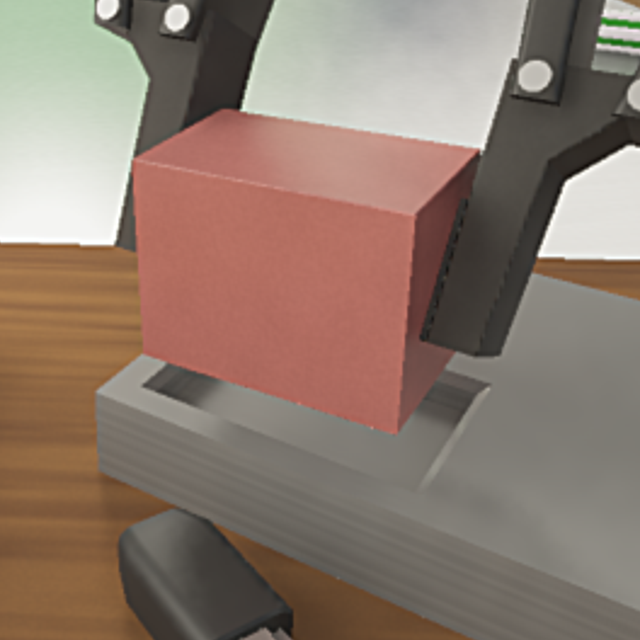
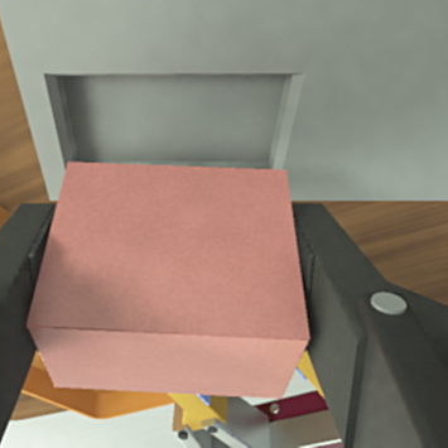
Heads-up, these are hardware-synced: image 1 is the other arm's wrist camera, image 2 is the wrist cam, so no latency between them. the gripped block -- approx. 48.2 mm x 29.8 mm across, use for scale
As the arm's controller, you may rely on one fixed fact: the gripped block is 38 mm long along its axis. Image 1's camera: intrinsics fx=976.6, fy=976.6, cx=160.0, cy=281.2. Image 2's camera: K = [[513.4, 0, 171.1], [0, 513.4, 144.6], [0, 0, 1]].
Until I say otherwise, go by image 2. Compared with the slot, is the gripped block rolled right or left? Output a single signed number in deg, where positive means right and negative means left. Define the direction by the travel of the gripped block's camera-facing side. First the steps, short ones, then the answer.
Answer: Across its leading end, its midline runs from [76, 202] to [276, 209]
Matched to the slot, that would run from [76, 202] to [276, 209]
So it's rolled about 0°
So: 0

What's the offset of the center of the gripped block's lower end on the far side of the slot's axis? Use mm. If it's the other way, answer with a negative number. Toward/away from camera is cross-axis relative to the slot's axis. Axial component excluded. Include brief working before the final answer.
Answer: Image 2: leading end at [175, 205], slot at [174, 136]
Image 1: leading end at [300, 352], slot at [316, 385]
Let g be the gap along the axis, d the offset away from image 2's camera, and s the offset to the right in image 2
s ≈ 0.4 mm
In image 2 it looks 16.9 mm out along the axis: 0.71 g + 0.71 d = 16.9
In image 1 it looks 5.6 mm out along the axis: 0.82 g - 0.53 d - 0.21 s = 5.6
Solving: g = 13.6 mm, d = 10.2 mm
So: 10.2
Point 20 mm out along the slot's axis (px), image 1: [325, 296]
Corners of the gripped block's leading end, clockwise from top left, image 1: [143, 355], [225, 287], [458, 349], [396, 436]
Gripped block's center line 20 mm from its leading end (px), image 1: [302, 253]
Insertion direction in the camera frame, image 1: [0.00, 0.87, 0.48]
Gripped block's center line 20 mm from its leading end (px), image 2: [171, 280]
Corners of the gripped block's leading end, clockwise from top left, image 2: [67, 161], [286, 169], [267, 244], [84, 236]
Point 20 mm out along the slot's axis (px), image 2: [174, 200]
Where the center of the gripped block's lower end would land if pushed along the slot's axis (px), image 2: [175, 164]
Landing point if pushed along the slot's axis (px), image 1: [294, 412]

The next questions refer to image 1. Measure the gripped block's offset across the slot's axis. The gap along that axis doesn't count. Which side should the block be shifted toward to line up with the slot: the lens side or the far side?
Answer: the far side

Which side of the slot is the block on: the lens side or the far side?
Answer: the lens side

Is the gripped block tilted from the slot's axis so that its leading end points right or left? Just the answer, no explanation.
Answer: Right

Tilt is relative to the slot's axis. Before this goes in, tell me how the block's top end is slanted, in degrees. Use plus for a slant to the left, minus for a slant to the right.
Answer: +3°
